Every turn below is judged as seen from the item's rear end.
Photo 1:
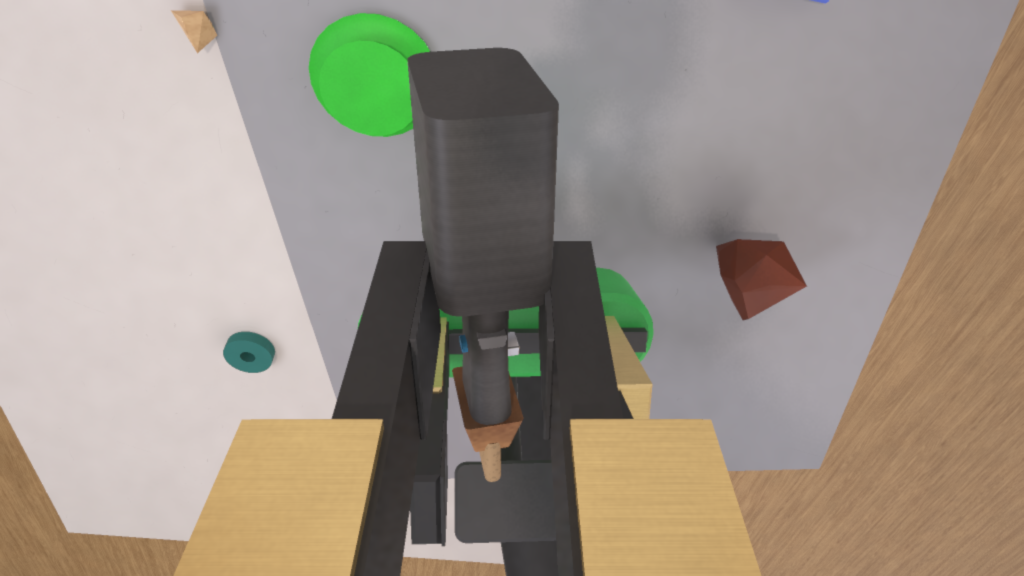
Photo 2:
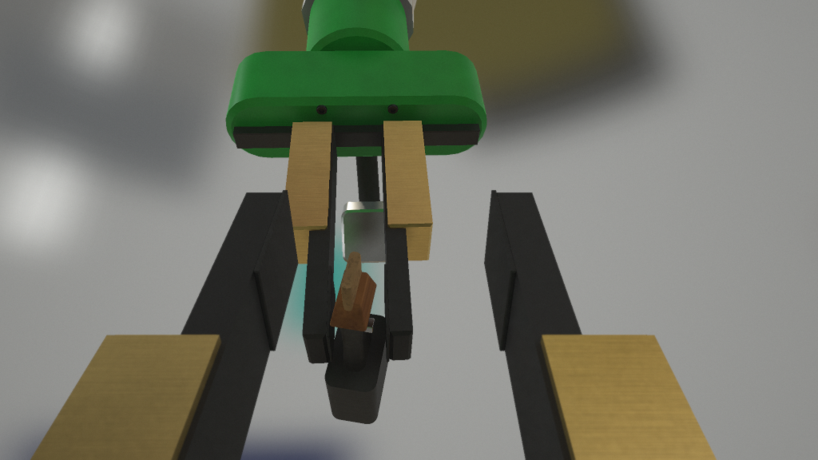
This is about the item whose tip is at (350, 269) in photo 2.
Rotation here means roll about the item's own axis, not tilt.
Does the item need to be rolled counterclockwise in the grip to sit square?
No
